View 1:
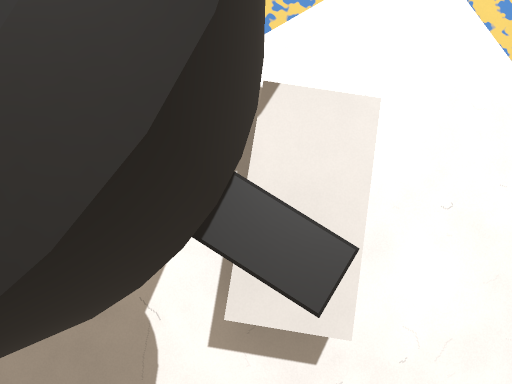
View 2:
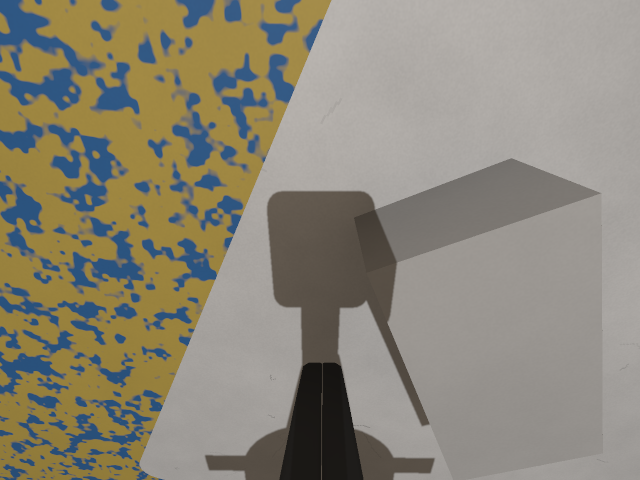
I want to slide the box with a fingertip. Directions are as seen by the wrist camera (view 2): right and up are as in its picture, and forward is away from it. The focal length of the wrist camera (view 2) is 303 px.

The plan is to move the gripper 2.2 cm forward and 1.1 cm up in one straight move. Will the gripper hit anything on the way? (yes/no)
yes
